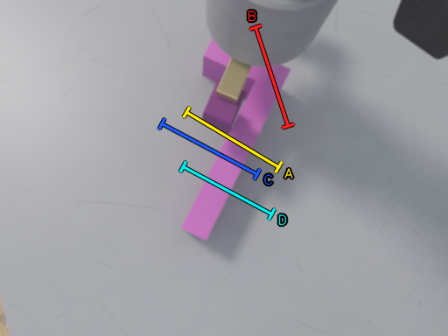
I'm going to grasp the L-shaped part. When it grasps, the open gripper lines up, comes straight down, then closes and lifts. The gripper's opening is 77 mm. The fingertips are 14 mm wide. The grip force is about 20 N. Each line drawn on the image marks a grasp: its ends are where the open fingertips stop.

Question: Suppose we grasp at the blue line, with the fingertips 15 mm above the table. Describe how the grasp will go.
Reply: It's held firmly, and lifts cleanly.
